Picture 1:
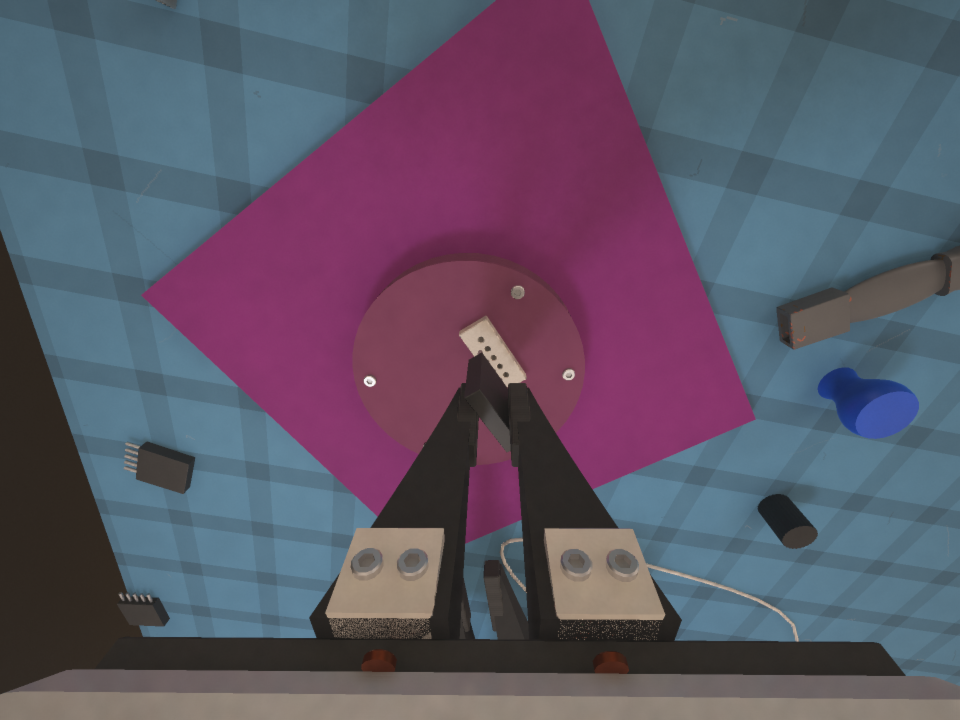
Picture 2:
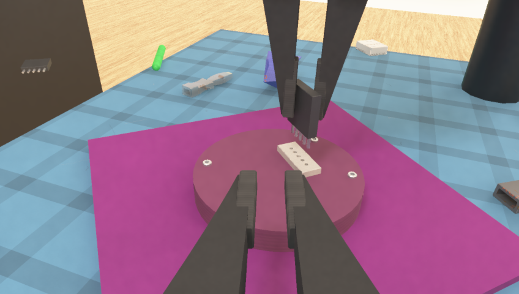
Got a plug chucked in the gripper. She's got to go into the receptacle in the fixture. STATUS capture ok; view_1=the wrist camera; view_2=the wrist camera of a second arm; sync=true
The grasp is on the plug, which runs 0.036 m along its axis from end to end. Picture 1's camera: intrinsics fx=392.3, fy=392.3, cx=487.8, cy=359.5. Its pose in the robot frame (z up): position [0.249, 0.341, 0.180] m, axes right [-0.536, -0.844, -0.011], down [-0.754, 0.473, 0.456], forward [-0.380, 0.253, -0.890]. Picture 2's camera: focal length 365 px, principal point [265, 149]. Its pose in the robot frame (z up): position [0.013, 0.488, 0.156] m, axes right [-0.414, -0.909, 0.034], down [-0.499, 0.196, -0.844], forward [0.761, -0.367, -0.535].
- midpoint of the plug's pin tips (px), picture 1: [493, 370]
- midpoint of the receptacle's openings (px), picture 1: [493, 357]
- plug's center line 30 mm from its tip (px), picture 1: [493, 412]
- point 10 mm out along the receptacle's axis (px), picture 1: [493, 368]
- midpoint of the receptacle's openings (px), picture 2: [298, 155]
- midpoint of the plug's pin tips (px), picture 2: [300, 139]
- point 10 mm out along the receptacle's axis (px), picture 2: [299, 142]
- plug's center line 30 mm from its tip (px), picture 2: [304, 96]
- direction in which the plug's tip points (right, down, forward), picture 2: [-0.03, 0.84, 0.53]
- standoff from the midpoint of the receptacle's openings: 12.1 mm
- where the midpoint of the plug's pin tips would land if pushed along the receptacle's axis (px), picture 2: [298, 155]
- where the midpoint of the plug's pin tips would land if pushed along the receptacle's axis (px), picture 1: [493, 357]

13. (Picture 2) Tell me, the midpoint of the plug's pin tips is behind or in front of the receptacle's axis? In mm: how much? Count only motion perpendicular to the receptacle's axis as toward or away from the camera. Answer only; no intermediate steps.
behind, 0.1 mm

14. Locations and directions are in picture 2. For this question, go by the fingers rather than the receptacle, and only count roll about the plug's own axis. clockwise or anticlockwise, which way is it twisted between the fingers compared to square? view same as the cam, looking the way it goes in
anticlockwise

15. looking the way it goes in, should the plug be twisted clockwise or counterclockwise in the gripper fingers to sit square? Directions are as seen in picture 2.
clockwise
